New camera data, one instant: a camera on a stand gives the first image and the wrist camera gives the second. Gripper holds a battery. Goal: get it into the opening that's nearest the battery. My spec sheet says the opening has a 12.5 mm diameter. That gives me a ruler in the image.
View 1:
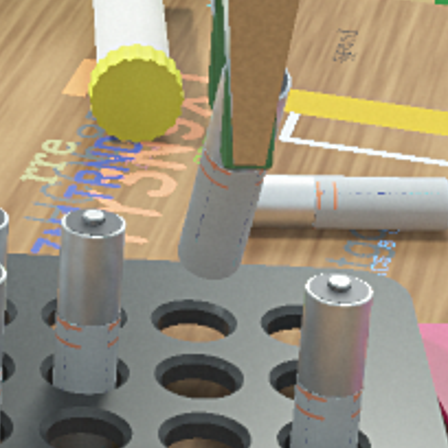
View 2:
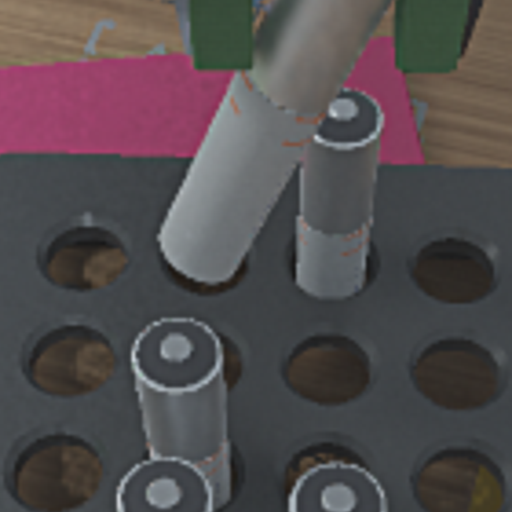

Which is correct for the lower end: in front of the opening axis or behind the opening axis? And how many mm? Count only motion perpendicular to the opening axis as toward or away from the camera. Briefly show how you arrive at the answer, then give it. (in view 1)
View 1: lower end at [209, 255], opening at [199, 376]
View 2: lower end at [197, 251], opening at [200, 359]
Let g be the gap along the axis, d the offset away from view 1's camera, and s the offset to the right in view 1
s ≈ 0.1 mm
In view 1 it looks 19.5 mm out along the axis: 0.87 g + 0.5 d = 19.5
In view 2 it looks 1.0 mm across the axis (right is positive): -0.97 d + 0.22 s = 1.0
Solving: g = 23.0 mm, d = -1.0 mm
Answer: 1.0 mm in front
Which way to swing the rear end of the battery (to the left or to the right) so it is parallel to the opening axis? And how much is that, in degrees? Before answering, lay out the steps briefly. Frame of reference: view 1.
Lower end at [209, 255]
20 mm back along its center line: [230, 177]
If it were straight, that would be at [217, 144]
The difference has a component of 14.6 px to the right
At about 6.34 px/mm, that's 14.6 / 6.34 = 2.3 mm
Its rear end leans asin(2.3 / 20) = 7° that way, so its lower end points to the left
Answer: 7° left
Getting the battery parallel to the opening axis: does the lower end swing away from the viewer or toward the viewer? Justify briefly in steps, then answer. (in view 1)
If it were straight, the battery would be seen about 63° from end-on
It's seen about 40° from end-on
Its rear end leans 63 - 40 = 23° toward the viewer, so its lower end points away from the viewer
Answer: toward
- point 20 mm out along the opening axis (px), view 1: [207, 269]
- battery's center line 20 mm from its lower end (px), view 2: [261, 131]
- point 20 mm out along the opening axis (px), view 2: [191, 267]
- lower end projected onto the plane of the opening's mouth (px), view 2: [207, 359]
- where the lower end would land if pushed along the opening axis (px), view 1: [199, 379]
